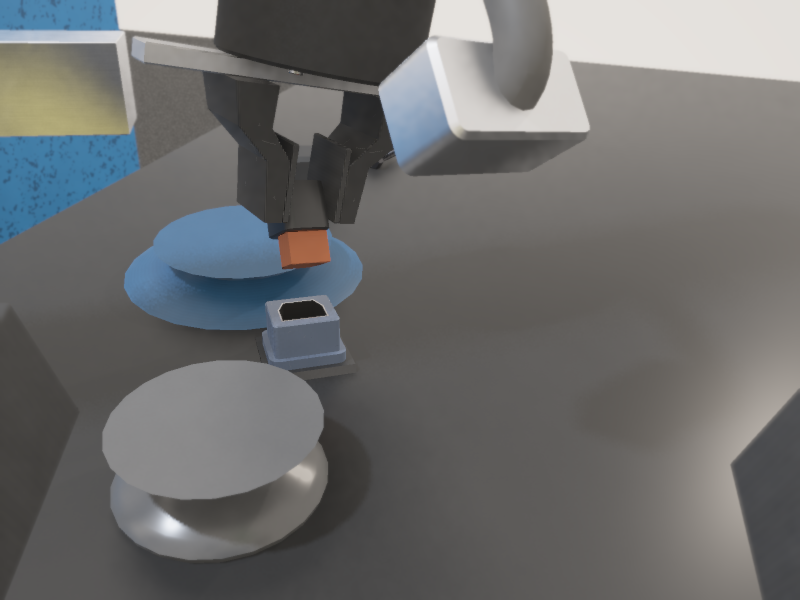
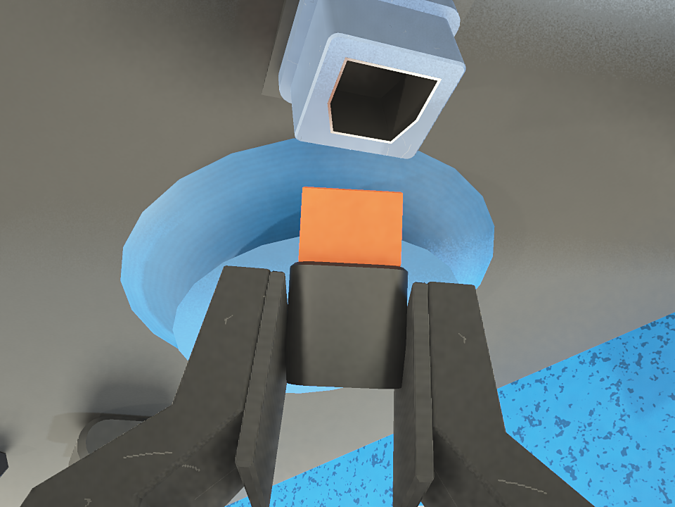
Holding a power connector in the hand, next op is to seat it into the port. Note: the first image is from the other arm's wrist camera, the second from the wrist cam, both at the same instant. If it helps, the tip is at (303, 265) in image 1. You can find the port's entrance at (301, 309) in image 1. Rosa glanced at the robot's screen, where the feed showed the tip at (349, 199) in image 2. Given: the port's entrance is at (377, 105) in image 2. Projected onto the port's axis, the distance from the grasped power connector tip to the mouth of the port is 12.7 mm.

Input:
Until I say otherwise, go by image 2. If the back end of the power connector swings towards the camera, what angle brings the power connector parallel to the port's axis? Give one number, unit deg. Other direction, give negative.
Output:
26

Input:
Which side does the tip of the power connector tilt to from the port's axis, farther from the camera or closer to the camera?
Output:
Closer

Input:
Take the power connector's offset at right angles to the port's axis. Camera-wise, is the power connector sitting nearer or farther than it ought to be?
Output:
farther

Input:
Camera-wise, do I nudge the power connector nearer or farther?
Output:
nearer

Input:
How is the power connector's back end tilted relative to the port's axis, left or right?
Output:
Left

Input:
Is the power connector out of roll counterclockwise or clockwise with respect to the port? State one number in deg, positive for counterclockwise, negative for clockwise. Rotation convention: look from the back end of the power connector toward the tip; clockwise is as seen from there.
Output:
17
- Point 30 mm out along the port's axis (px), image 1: (297, 229)
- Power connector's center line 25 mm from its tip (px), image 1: (294, 197)
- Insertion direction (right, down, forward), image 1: [-0.01, 0.91, 0.42]
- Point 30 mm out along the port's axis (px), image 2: (411, 254)
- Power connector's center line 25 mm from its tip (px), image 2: (343, 355)
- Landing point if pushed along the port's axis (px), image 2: (341, 144)
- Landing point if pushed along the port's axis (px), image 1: (304, 297)

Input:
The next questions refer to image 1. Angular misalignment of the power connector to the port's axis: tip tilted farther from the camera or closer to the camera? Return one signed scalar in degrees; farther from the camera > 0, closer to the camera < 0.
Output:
-28

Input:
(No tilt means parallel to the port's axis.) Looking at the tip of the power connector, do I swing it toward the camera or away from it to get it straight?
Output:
Away
